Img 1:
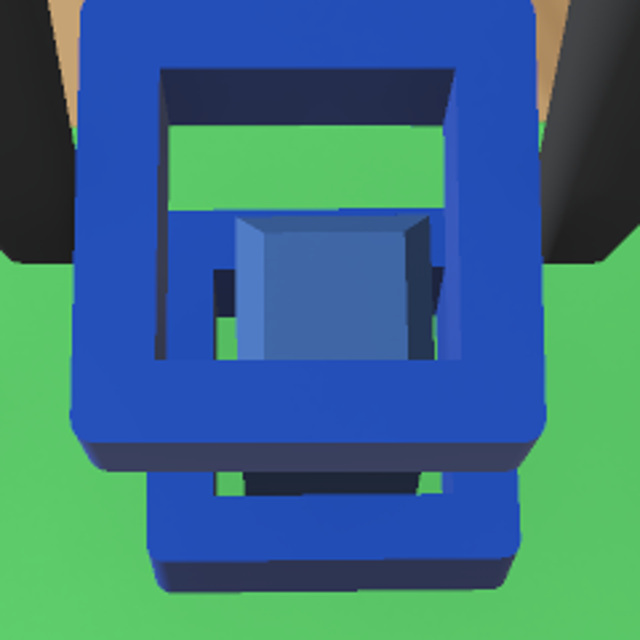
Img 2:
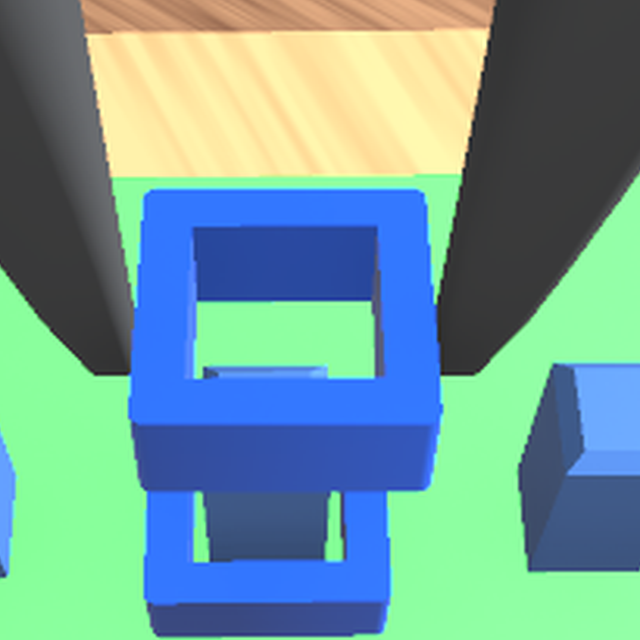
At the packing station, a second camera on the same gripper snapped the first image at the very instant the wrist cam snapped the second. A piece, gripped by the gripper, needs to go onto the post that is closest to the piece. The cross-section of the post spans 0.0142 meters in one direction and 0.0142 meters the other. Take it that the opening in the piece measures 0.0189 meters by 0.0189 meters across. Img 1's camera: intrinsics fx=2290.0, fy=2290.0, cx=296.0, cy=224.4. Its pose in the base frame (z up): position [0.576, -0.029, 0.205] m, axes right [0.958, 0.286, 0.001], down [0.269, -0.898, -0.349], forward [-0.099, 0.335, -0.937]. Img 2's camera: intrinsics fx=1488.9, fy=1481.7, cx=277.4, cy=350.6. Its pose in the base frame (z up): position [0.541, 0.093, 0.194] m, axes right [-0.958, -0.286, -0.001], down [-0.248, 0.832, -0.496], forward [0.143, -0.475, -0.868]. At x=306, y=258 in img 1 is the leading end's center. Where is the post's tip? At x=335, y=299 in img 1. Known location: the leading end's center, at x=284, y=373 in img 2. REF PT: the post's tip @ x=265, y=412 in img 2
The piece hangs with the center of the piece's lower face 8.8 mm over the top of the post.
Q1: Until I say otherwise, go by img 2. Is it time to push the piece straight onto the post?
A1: Not yet. Swing the piece's tail end 6.1° towards the camera, pivoting on its leading end. Move the piece 2.1 mm left. Then guide it straight on.
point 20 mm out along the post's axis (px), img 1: x=340, y=198
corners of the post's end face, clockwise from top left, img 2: x=219, y=372, x=310, y=371, x=313, y=454, x=218, y=455
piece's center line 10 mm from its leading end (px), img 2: x=284, y=315
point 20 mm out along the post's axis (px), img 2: x=263, y=319
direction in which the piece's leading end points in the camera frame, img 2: [0.00, 0.59, 0.81]
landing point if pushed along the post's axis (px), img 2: x=284, y=411
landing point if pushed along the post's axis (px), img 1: x=305, y=300
